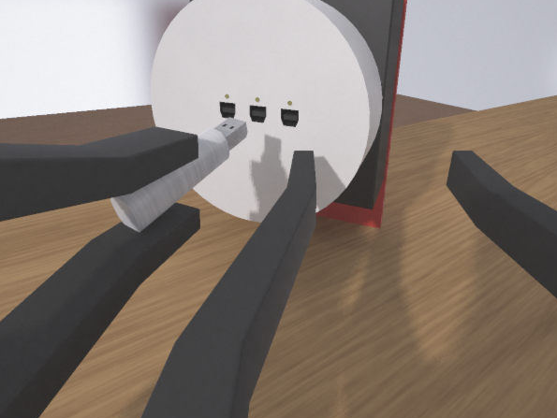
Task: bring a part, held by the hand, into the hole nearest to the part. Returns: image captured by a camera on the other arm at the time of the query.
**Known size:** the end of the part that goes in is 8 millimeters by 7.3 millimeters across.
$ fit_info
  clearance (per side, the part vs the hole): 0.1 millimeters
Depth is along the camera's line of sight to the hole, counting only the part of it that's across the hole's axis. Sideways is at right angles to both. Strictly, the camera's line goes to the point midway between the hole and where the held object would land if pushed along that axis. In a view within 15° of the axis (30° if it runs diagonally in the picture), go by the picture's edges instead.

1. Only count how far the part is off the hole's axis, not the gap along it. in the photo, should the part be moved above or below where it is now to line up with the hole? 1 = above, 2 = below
1
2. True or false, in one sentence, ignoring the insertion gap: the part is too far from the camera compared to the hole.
False, it is not too far from the camera.
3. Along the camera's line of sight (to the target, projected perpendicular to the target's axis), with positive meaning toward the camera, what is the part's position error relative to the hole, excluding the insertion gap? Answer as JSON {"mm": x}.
{"mm": 3.3}
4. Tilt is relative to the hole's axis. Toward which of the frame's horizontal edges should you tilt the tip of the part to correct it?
Toward the bottom edge
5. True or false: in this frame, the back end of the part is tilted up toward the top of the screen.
False
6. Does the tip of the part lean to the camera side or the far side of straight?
It leans to the camera side, by 19°.
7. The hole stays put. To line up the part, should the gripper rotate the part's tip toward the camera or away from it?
Rotate the tip 19° away from the camera.
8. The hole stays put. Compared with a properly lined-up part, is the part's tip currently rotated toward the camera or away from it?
The tip is rotated 19° toward the camera.
